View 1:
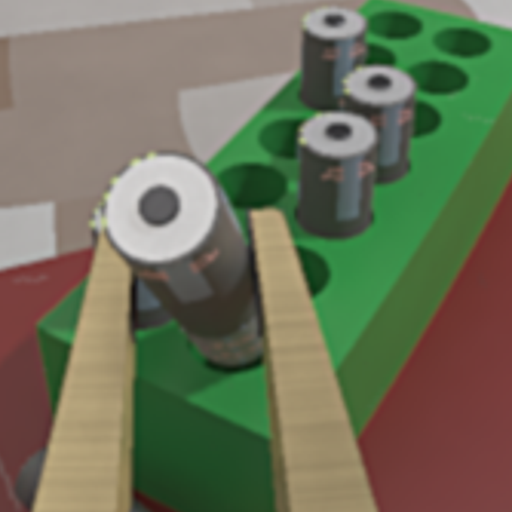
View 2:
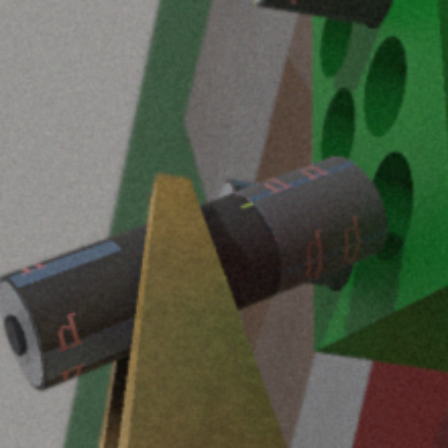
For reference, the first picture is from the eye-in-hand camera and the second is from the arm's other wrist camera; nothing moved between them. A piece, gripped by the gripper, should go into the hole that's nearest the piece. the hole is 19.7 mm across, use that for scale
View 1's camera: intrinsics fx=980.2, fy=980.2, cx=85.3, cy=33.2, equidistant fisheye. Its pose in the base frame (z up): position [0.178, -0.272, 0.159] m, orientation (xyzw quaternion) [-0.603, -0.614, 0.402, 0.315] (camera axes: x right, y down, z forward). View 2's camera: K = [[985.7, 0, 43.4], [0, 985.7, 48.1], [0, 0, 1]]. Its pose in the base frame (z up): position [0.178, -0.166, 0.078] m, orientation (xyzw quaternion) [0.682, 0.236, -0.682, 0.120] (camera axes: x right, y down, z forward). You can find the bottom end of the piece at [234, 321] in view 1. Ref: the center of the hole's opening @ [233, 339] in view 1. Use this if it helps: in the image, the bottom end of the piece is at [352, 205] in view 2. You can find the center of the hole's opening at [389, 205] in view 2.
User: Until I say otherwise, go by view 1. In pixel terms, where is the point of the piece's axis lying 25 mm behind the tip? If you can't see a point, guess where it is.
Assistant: [211, 286]
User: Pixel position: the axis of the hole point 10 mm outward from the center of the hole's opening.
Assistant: [233, 306]
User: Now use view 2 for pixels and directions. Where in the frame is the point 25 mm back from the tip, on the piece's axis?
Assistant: [235, 250]
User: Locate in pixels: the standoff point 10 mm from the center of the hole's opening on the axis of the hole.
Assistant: [335, 196]
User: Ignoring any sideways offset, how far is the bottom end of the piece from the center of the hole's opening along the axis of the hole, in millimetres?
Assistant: 7.3 mm
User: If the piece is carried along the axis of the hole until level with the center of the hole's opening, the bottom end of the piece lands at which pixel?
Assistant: [392, 211]
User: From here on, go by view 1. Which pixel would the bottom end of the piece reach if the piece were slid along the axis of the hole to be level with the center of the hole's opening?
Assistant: [234, 345]
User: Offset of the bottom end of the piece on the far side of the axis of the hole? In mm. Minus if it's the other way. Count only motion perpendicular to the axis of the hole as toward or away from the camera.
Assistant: -2.0
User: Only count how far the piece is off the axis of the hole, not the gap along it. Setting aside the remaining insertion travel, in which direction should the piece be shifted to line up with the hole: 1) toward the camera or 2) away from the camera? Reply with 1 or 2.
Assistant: 2
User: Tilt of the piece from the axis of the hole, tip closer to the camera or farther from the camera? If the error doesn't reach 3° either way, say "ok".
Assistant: Farther
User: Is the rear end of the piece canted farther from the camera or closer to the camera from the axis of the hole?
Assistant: Closer
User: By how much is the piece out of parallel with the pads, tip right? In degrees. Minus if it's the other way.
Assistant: 10.9
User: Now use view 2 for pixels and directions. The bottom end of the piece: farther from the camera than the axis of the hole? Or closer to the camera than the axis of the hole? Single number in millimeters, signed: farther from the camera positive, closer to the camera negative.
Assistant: -1.7
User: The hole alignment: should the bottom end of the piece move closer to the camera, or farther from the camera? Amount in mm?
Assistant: 1.7 mm farther
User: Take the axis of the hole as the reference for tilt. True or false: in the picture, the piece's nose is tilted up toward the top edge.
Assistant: True
